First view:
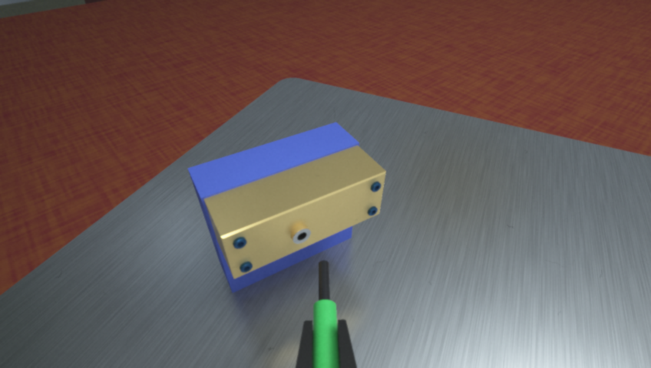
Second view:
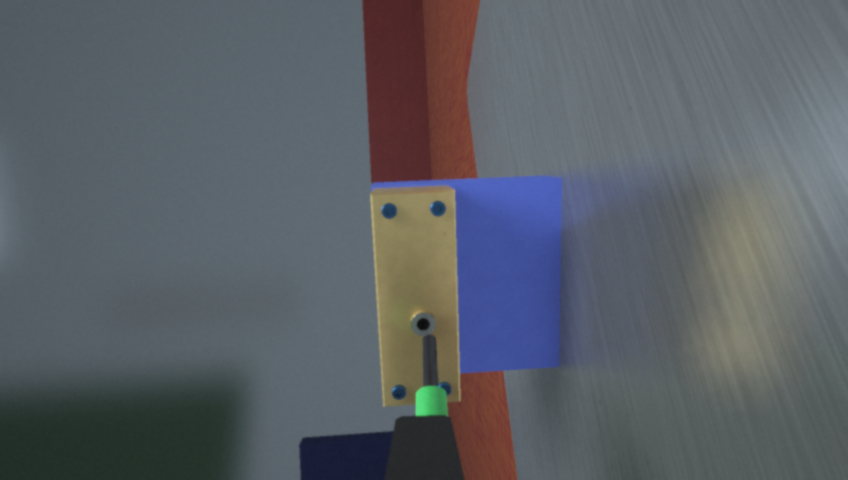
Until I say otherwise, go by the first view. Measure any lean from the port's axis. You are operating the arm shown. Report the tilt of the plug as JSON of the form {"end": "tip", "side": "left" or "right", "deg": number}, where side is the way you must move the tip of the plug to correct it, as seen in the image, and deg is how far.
{"end": "tip", "side": "left", "deg": 26}
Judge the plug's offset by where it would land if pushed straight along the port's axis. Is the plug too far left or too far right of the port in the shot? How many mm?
Right, 1.3 mm
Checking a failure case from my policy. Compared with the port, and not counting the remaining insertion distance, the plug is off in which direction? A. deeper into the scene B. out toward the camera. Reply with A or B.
A
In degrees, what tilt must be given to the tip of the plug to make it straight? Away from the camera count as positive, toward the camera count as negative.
-13°
